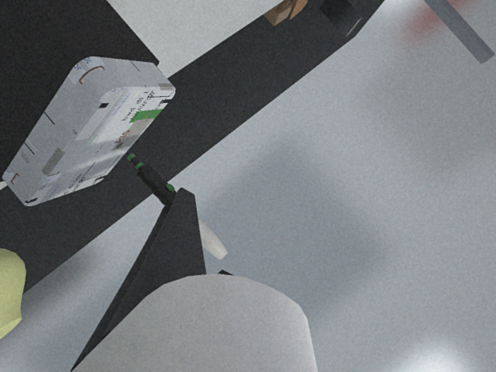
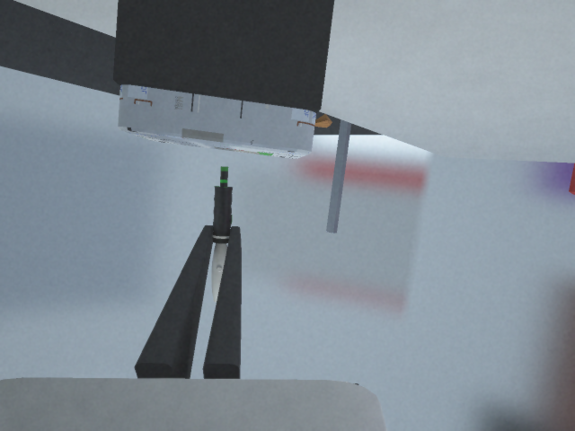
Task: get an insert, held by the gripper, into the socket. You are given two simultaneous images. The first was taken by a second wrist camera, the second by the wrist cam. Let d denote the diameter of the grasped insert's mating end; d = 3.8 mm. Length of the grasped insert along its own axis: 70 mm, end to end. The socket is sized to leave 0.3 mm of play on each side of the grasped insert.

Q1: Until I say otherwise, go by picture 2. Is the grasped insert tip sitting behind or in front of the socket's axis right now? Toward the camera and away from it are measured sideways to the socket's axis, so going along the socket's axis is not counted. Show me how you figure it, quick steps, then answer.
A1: Picture 2: leading end at [224, 166], socket at [220, 148]
Picture 1: leading end at [130, 155], socket at [119, 145]
Let g be the gap along the axis, d the offset away from picture 2's camera, and s the offset to the right in picture 2
s ≈ 2.9 mm
In picture 2 it looks 8.8 mm out along the axis: 1.0 g + 0.06 d = 8.8
In picture 1 it looks 0.5 mm across the axis (right is positive): 0.51 d + 0.86 s = 0.5
Solving: g = 9.0 mm, d = -3.9 mm
Final answer: in front
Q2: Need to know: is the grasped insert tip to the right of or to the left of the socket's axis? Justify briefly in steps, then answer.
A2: Leading end at [224, 166], socket at [220, 148]
Gap along the axis ≈ 9.1 mm
Pushed straight in, it lands at [226, 148]
Its miss has a component of 5.8 px to the right
Scale that way ≈ 2.01 px/mm
Offset = 5.8 / 2.01 = 2.9 mm
Final answer: right
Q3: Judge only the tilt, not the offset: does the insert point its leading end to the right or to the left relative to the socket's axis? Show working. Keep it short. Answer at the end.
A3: Leading end at [224, 166]
50 mm back along its center line: [220, 263]
If it were straight, that would be at [215, 263]
The difference has a component of 5.2 px to the right
At about 1.96 px/mm, that's 5.2 / 1.96 = 2.7 mm
Its back end leans asin(2.7 / 50) = 3° that way, so its leading end points to the left
Final answer: left
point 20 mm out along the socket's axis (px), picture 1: [144, 174]
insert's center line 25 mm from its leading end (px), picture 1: [163, 191]
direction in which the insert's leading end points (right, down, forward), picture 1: [-0.69, -0.72, 0.05]
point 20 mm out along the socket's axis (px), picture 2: [216, 187]
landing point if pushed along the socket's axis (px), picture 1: [118, 142]
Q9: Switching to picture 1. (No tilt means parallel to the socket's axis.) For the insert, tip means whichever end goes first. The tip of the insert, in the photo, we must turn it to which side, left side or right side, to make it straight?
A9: right
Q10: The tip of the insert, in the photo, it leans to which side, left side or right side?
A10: left
